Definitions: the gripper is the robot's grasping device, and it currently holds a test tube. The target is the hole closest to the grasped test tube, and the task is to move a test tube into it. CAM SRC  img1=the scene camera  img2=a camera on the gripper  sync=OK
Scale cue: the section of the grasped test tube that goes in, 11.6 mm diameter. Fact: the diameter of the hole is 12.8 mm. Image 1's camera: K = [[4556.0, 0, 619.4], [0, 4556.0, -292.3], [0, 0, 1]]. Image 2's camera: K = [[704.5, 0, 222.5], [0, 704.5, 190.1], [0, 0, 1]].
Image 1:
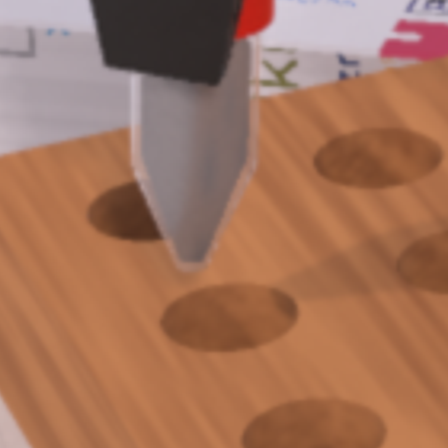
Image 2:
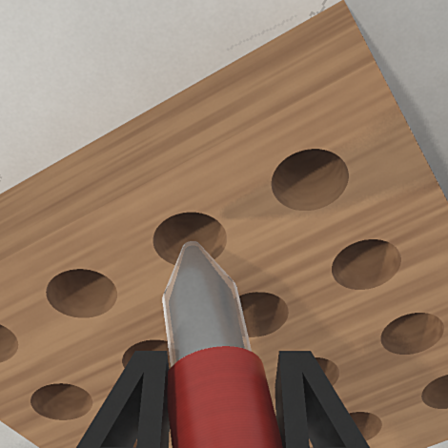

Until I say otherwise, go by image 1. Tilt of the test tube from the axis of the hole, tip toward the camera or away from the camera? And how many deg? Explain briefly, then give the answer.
Tip at (191, 265)
10 mm back along its center line: (193, 165)
If it were straight, that would be at (183, 169)
The difference has a component of 3.7 px away from the camera
At about 5.07 px/mm, that's 3.7 / 5.07 = 0.7 mm
Its back end leans asin(0.7 / 10) = 4° that way, so its tip points toward the camera
Final answer: toward, 4°
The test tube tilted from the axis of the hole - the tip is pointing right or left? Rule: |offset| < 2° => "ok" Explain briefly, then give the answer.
Tip at (191, 265)
10 mm back along its center line: (193, 165)
If it were straight, that would be at (183, 169)
The difference has a component of 10.4 px right
At about 10.96 px/mm, that's 10.4 / 10.96 = 0.9 mm
Its back end leans asin(0.9 / 10) = 5° that way, so its tip points left
Final answer: left
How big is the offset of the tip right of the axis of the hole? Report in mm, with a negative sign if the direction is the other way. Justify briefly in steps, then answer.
Tip at (191, 265), hole at (229, 317)
Gap along the axis ≈ 5.2 mm
Pushed straight in, it lands at (195, 315)
Its miss has a component of 33.9 px left
Scale that way ≈ 10.83 px/mm
Offset = 33.9 / 10.83 = 3.1 mm
Final answer: -3.1
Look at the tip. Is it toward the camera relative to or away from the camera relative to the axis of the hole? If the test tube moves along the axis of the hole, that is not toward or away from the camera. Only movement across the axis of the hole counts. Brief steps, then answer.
Image 1: tip at (191, 265), hole at (229, 317)
Image 2: tip at (191, 247), hole at (190, 240)
Let g be the gap along the axis, d the offset away from image 1's camera, and s the offset to the right in image 1
s ≈ -3.1 mm
In image 1 it looks 5.0 mm out along the axis: 0.87 g + 0.49 d = 5.0
In image 2 it looks 0.2 mm across the axis (right is positive): 0.97 d + 0.25 s = 0.2
Solving: g = 5.2 mm, d = 1.0 mm
Final answer: away
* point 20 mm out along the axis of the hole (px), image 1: (214, 125)
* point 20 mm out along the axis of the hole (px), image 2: (194, 329)
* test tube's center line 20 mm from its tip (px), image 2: (209, 347)
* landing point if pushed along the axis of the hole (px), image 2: (190, 226)
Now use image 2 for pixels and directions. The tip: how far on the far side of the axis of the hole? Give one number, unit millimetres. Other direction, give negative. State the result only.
-3.3
